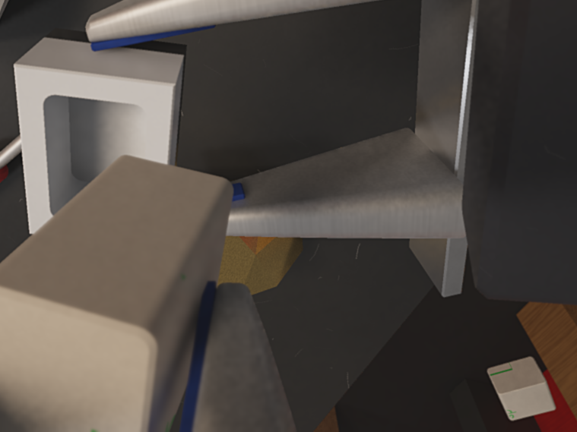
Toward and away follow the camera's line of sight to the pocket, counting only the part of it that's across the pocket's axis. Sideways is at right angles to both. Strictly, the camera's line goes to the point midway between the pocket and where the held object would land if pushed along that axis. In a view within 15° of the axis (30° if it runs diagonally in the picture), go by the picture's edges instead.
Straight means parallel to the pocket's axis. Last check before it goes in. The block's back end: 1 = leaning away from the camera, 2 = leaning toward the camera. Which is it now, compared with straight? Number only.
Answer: 2
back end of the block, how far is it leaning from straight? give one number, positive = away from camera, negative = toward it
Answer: -3°
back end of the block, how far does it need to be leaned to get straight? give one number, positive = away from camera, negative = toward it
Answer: +3°
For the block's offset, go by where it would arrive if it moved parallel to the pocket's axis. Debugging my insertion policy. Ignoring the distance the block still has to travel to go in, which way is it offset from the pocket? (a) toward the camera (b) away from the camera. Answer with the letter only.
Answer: a
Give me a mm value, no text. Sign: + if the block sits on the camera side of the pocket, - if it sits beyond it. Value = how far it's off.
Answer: 7
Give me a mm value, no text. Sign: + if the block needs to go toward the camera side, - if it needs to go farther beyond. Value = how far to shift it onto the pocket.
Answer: -7
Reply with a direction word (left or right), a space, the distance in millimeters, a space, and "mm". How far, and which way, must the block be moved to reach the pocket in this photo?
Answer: left 16 mm
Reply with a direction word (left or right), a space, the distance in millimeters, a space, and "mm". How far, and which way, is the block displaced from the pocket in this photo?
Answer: right 16 mm
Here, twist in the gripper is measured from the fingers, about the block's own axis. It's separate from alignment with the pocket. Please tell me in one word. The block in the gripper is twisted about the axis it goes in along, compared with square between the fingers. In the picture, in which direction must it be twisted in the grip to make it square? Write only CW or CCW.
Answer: CCW
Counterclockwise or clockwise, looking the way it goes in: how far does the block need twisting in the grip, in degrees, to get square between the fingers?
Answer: counterclockwise, 10 degrees
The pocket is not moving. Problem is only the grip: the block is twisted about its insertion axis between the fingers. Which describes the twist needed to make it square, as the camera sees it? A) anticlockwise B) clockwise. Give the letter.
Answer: A
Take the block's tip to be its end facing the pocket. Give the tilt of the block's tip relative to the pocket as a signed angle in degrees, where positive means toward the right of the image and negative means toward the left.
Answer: +14°
